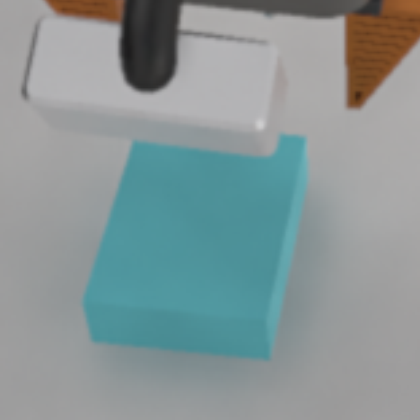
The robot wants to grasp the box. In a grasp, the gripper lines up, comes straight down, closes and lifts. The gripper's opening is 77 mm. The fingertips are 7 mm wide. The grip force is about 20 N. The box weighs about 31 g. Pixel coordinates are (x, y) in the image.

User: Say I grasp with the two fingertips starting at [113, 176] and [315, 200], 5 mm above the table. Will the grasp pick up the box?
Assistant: Yes.
